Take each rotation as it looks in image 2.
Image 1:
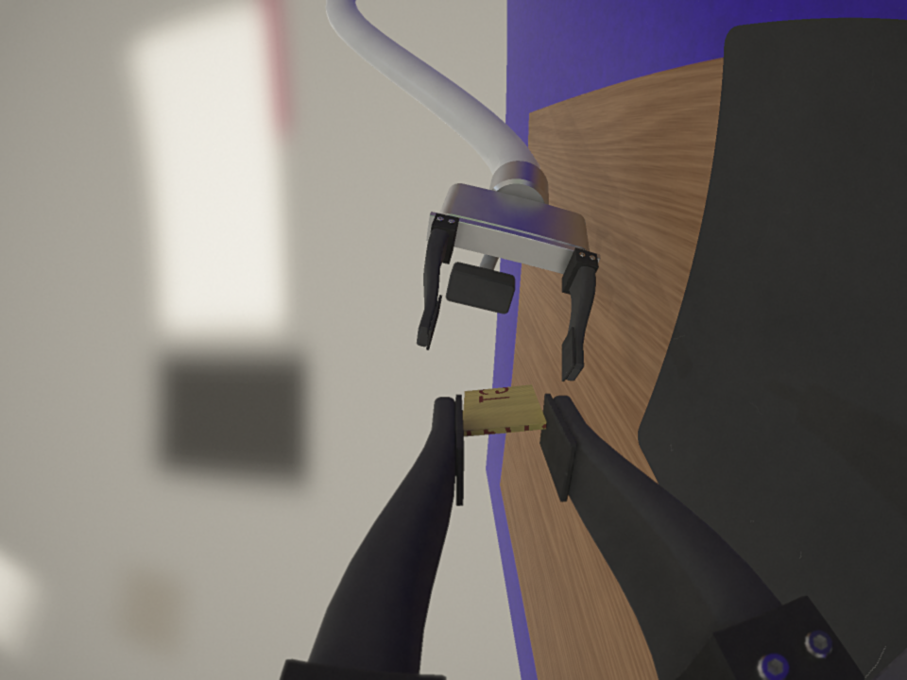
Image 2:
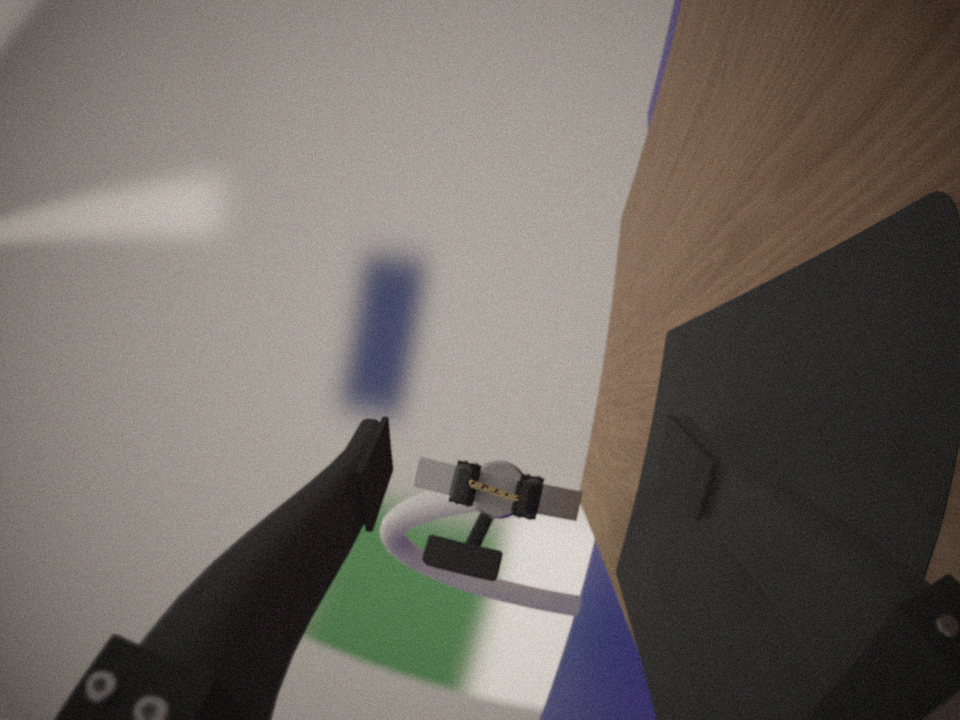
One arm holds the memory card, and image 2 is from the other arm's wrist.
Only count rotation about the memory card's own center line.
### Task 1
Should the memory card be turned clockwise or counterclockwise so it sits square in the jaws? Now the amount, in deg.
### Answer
Counterclockwise, 6 degrees
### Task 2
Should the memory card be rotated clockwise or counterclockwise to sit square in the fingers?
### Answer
Counterclockwise
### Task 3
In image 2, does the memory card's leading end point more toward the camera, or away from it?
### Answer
Toward
